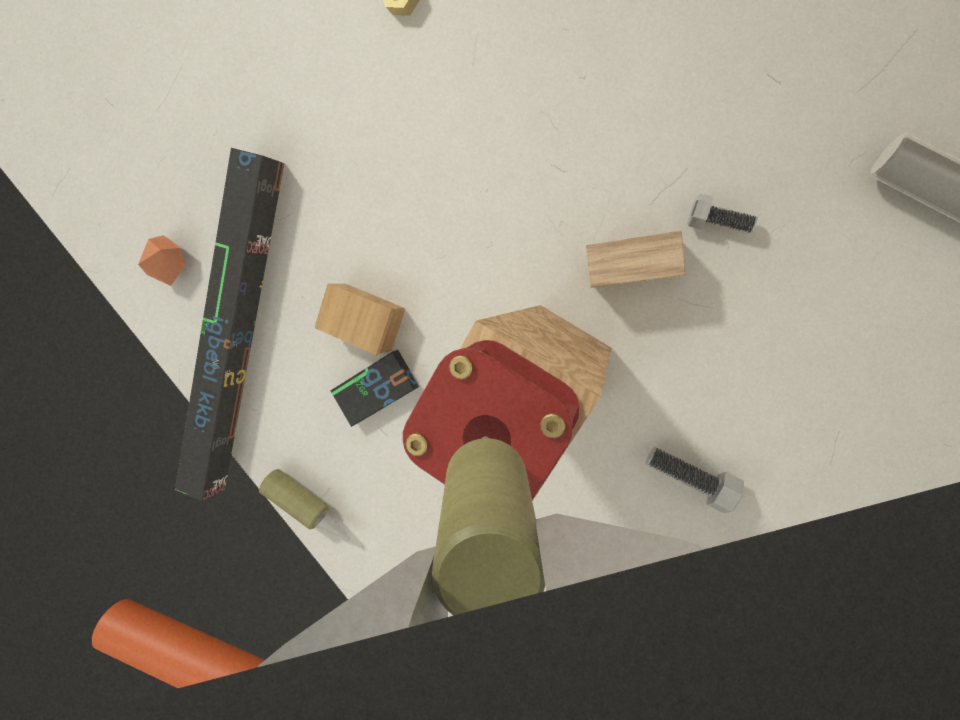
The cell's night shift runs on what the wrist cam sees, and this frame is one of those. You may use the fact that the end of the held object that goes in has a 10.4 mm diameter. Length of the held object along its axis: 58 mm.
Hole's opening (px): (486, 439)
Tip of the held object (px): (485, 440)
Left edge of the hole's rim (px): (462, 437)
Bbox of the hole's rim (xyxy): [462, 415, 510, 463]
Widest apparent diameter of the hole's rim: 50 px
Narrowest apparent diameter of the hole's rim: 46 px
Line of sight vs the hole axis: 20.9°
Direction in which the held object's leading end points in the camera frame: [0.00, -0.20, 0.98]
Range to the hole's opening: 13.7 cm
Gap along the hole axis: 1.3 mm
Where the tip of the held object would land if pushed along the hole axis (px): (486, 439)

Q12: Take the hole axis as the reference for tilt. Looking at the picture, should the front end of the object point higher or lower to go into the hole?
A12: lower

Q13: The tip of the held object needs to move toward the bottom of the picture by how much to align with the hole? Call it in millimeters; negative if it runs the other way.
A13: +0.1

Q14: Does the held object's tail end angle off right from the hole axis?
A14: Yes
